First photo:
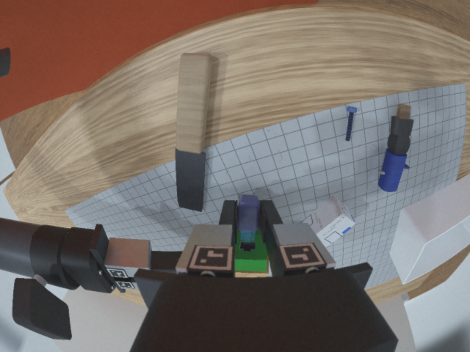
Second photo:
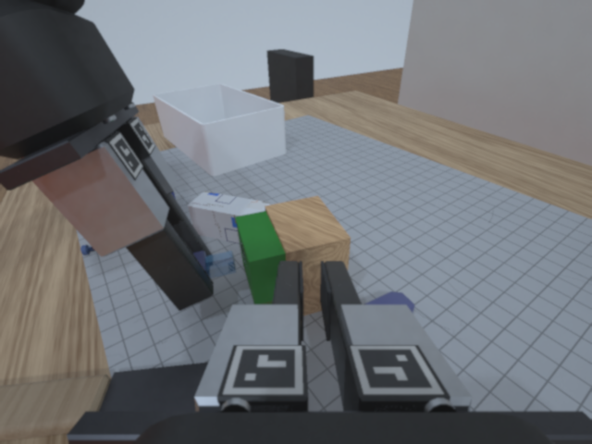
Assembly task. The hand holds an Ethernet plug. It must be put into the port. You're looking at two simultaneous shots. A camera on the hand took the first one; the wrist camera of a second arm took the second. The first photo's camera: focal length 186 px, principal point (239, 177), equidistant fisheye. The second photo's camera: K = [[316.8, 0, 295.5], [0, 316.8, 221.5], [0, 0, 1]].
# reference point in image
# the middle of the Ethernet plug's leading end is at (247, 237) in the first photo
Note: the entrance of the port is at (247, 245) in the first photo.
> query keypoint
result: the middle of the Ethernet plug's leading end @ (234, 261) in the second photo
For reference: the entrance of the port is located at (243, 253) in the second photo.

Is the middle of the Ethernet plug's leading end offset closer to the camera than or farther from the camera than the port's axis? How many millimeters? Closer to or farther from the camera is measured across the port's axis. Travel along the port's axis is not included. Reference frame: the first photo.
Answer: 3.9 mm farther
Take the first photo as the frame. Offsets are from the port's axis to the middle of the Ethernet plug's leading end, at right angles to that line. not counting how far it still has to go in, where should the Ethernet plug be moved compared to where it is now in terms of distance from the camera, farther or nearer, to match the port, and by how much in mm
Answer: nearer, 3.9 mm
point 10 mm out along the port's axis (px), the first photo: (247, 238)
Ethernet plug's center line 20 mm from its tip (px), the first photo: (248, 220)
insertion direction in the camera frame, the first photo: [0.07, 0.86, 0.50]
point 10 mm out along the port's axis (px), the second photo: (225, 257)
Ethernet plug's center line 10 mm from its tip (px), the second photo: (216, 265)
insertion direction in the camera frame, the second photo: [0.95, -0.20, 0.24]
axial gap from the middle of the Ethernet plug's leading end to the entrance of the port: 5.6 mm
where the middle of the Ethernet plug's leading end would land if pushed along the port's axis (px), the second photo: (244, 259)
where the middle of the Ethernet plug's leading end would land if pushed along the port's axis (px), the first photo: (248, 242)
